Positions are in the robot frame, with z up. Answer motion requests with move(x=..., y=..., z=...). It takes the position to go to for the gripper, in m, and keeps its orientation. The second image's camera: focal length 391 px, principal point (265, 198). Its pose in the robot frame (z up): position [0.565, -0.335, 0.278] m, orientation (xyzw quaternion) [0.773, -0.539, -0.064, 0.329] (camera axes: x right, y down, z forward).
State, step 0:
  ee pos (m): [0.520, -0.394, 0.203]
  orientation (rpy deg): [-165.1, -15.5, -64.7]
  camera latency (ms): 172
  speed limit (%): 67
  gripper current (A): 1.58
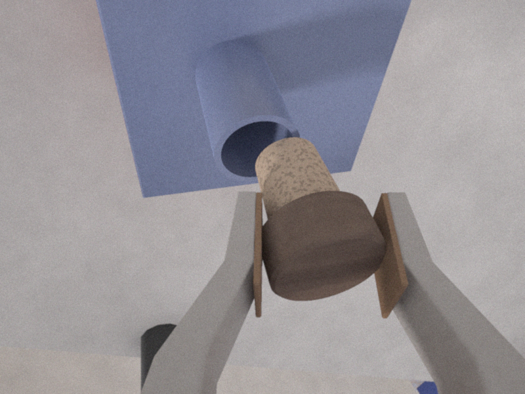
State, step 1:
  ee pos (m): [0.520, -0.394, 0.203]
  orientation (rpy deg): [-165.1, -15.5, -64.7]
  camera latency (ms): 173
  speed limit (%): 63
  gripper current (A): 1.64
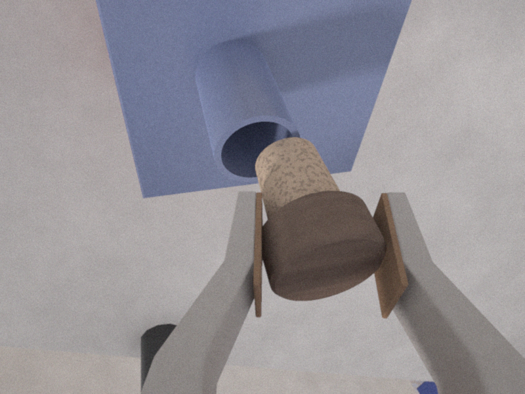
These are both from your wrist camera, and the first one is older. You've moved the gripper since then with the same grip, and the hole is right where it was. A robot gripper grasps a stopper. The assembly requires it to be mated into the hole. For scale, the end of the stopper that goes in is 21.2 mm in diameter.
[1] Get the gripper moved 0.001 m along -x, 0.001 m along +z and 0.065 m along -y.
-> move(x=0.519, y=-0.459, z=0.204)
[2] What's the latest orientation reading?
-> [-165.1, -15.5, -64.7]
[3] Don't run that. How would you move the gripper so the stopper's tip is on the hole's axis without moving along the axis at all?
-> move(x=0.520, y=-0.384, z=0.204)
